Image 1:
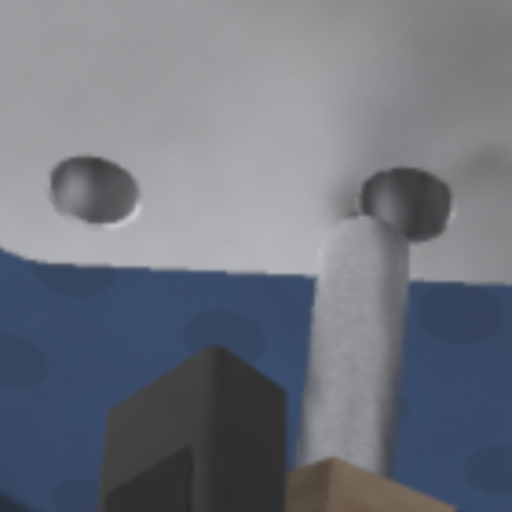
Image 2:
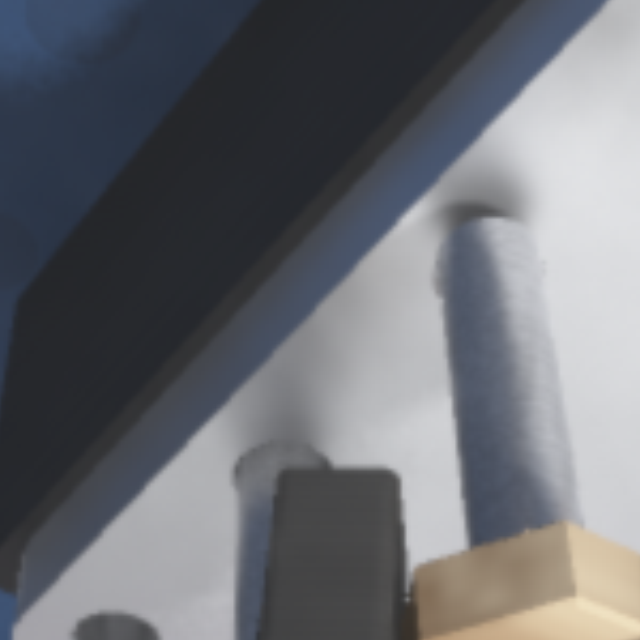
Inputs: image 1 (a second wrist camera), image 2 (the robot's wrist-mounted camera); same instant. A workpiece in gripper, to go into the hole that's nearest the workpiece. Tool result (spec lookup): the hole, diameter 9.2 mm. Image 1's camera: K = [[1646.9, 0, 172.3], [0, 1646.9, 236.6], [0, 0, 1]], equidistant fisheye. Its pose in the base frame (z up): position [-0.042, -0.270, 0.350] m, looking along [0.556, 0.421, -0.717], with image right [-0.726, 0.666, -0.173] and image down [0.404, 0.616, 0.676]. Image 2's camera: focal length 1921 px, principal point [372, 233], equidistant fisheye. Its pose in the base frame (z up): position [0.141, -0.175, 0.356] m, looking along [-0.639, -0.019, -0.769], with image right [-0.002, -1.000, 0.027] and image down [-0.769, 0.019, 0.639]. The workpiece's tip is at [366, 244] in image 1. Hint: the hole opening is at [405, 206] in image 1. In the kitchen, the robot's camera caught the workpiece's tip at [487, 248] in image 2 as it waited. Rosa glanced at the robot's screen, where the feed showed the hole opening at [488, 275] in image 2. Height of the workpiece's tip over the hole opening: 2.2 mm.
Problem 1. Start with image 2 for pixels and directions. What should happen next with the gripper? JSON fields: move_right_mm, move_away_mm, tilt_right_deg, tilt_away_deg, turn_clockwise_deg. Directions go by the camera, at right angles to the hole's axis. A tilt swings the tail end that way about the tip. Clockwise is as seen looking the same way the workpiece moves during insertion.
{"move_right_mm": -0.2, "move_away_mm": 5.1, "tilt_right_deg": -1, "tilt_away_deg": -3, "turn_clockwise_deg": 0}
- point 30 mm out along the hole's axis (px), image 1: [380, 436]
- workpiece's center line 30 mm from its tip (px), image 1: [344, 467]
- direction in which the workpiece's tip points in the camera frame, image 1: [0.15, -0.64, 0.75]
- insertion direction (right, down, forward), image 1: [0.17, -0.68, 0.72]
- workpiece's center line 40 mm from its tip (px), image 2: [538, 629]
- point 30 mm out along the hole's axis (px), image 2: [516, 530]
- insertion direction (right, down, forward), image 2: [-0.03, -0.64, 0.77]
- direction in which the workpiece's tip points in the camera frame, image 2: [-0.05, -0.68, 0.73]
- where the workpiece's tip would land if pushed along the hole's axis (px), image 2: [485, 231]
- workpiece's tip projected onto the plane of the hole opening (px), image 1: [368, 229]

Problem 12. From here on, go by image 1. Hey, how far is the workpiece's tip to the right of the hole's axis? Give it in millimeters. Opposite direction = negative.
-3.4

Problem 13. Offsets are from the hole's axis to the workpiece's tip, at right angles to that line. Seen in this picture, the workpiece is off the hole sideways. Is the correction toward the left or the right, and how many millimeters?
Toward the right, 3.4 mm

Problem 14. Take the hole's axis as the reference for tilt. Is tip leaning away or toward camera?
away
